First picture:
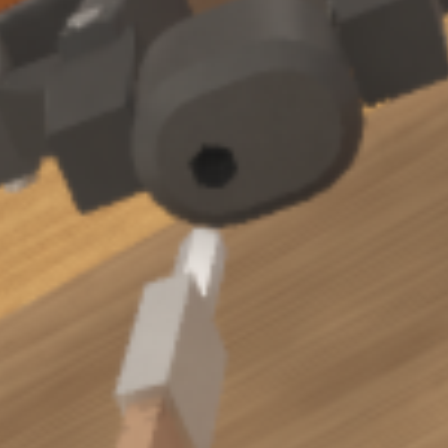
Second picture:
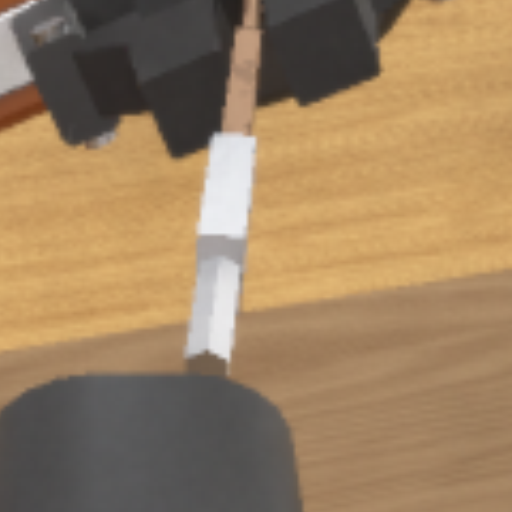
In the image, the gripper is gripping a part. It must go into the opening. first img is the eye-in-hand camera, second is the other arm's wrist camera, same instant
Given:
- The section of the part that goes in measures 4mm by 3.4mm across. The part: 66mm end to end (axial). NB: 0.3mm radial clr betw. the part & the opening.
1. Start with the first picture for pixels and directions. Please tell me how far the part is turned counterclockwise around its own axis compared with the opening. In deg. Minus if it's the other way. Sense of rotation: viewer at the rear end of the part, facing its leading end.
0
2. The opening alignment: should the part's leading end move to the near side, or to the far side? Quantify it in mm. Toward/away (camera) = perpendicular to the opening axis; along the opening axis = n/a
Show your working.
The first picture: leading end at (204, 246), opening at (213, 166)
The second picture: leading end at (206, 369), opening at (188, 444)
Let g be the gap along the axis, d the offset away from the first picture's camera, and s the offset to the right in the first picture
s ≈ -1.1 mm
In the first picture it looks 6.7 mm out along the axis: 0.33 g + 0.95 d + 0.01 s = 6.7
In the second picture it looks 5.7 mm out along the axis: 0.71 g - 0.68 d - 0.16 s = 5.7
Solving: g = 10.9 mm, d = 3.3 mm
Answer: 3.3 mm to the near side
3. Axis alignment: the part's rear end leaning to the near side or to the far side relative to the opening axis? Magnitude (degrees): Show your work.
If it were straight, the part would be seen about 22° from end-on
It's seen about 28° from end-on
Its rear end leans 28 - 22 = 6° to the far side, so its leading end points to the near side
Answer: 6 degrees to the far side
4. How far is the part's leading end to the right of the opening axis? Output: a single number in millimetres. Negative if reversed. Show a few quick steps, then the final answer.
Leading end at (204, 246), opening at (213, 166)
Gap along the axis ≈ 10.9 mm
Pushed straight in, it lands at (202, 201)
Its miss has a component of 12.4 px left
Scale that way ≈ 11.02 px/mm
Offset = 12.4 / 11.02 = 1.1 mm
Answer: -1.1
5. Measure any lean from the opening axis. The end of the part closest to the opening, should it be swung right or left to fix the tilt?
It should be swung left.
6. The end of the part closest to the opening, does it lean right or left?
It leans right.
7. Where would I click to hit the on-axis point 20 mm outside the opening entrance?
(218, 249)
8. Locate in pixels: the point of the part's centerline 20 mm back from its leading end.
(175, 369)
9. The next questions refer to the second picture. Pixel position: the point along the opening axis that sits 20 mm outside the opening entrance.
(175, 267)
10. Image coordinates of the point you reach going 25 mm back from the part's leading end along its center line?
(229, 193)
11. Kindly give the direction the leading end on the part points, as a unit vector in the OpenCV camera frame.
[-0.17, 0.62, -0.77]
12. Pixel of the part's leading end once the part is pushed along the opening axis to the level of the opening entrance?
(216, 472)
